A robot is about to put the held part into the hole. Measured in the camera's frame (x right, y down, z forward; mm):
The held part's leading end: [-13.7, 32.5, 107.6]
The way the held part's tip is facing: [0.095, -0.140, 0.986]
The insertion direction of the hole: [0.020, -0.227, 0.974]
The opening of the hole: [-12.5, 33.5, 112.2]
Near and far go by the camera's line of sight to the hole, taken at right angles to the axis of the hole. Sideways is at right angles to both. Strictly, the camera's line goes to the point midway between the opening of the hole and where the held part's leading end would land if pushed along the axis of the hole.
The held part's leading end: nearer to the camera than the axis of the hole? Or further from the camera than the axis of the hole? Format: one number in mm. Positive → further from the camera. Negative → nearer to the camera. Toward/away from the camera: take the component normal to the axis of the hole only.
-2
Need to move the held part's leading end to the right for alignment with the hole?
yes
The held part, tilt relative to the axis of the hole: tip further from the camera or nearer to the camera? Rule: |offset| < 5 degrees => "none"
none
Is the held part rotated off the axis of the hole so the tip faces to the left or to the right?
right
